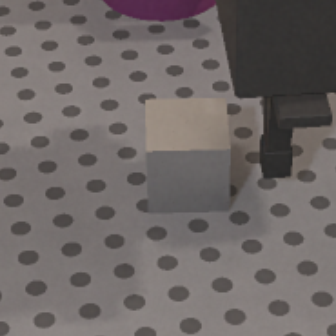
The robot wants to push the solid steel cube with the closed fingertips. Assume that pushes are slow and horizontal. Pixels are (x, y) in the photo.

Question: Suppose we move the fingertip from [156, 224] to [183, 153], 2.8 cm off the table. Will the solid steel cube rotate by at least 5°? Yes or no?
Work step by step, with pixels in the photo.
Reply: In the photo, it goes mostly up.
The center of mass is at [187, 155]. Projected to the push's height, it's at [187, 138].
The push's line passes through the center of mass.
Pushing up, through the center of mass, slides it with almost no turn.
Answer: No
